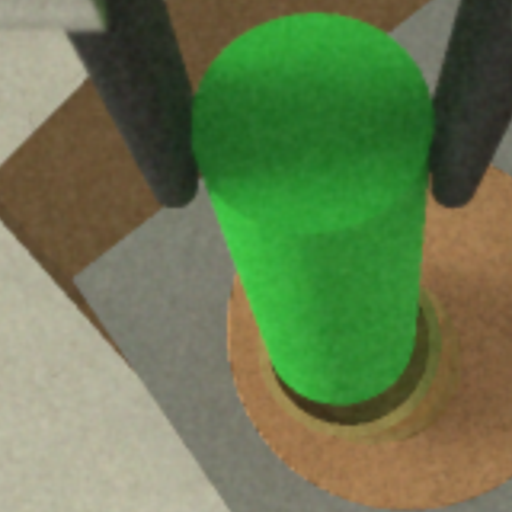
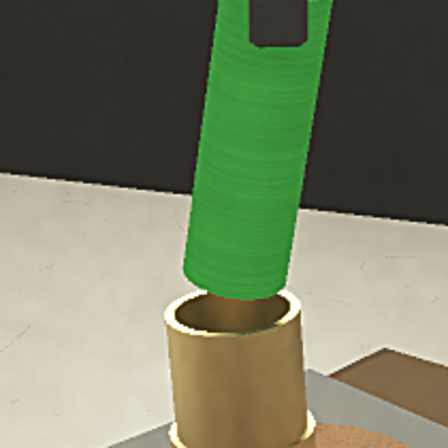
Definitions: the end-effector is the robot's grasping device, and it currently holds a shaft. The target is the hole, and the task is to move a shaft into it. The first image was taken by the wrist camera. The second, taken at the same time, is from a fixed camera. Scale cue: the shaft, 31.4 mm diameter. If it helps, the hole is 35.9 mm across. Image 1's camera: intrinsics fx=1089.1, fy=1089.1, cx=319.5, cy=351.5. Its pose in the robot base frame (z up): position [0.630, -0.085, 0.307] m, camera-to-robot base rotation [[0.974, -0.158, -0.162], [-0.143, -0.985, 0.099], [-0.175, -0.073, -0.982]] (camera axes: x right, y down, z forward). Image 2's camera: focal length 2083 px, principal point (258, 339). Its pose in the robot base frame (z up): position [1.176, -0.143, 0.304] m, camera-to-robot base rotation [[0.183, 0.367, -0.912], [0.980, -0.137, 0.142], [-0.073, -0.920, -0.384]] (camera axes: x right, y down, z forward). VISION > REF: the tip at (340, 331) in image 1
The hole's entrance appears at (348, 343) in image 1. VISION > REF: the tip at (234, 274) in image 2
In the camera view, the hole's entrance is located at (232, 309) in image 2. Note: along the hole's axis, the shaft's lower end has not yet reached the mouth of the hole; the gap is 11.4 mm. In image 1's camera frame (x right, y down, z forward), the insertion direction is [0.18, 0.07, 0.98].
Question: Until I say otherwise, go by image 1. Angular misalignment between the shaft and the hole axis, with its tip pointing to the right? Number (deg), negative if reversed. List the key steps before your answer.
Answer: Tip at (340, 331)
50 mm back along its center line: (327, 242)
If it were straight, that would be at (292, 304)
The difference has a component of 33.7 px to the right
At about 5.95 px/mm, that's 33.7 / 5.95 = 5.7 mm
Its tail end leans asin(5.7 / 50) = 7° that way, so its tip points to the left
So: -7
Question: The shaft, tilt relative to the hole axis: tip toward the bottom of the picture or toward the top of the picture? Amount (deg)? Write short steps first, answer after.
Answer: Tip at (340, 331)
50 mm back along its center line: (327, 242)
If it were straight, that would be at (292, 304)
The difference has a component of 61.6 px toward the top of the picture
At about 6.0 px/mm, that's 61.6 / 6.0 = 10.3 mm
Its tail end leans asin(10.3 / 50) = 12° that way, so its tip points toward the bottom of the picture
So: 12° down
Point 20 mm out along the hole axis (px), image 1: (333, 335)
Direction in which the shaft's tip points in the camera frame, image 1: [0.06, 0.28, 0.96]
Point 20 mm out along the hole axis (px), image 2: (227, 247)
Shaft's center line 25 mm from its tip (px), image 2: (245, 199)
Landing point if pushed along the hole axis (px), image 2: (237, 309)
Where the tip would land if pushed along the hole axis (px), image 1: (348, 336)
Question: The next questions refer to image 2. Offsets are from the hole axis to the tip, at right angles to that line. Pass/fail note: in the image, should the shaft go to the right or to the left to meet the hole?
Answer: To the left
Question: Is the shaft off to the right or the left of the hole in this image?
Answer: The right
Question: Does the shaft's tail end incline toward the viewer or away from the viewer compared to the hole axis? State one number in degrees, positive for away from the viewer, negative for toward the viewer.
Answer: -7
